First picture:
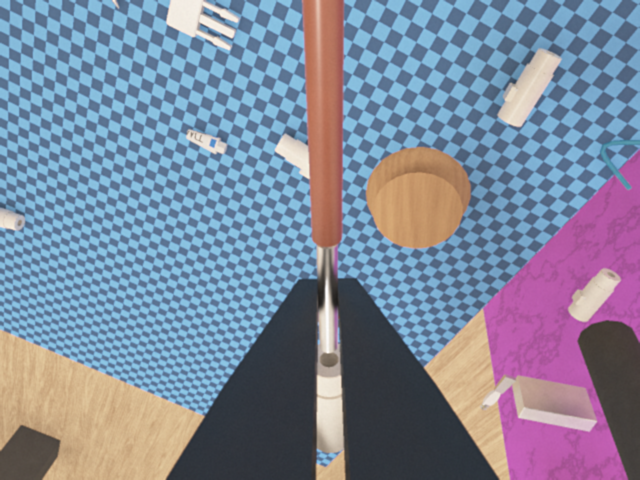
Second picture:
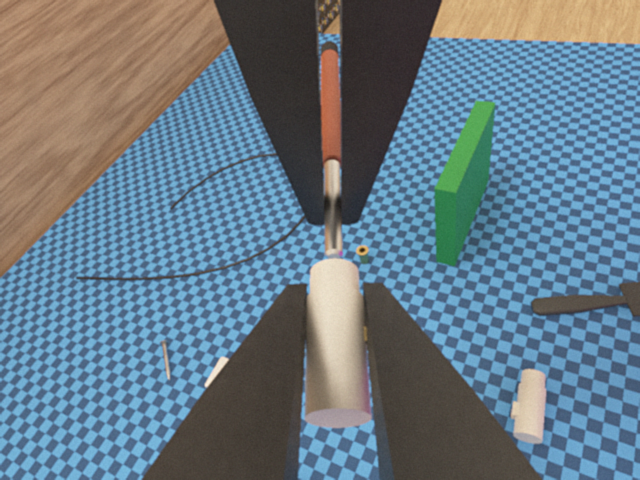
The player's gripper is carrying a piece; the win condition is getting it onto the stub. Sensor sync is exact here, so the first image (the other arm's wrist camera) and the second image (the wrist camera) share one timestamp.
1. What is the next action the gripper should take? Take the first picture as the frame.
It's lined up and straight, so guide it straight on.
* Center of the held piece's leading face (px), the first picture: (328, 359)
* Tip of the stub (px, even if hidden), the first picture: (328, 347)
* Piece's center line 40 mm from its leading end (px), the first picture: (330, 421)
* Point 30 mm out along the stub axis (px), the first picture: (329, 400)
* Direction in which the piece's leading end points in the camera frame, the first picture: [-0.02, -0.78, -0.62]
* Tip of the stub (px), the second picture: (333, 257)
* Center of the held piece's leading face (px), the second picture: (334, 271)
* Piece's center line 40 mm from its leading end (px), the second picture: (337, 390)
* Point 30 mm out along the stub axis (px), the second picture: (335, 337)
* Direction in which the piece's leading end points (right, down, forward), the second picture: [0.00, -0.81, 0.59]
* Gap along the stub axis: 6.1 mm
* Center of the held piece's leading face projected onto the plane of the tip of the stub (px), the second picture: (334, 257)
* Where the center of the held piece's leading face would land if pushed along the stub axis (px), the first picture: (328, 347)
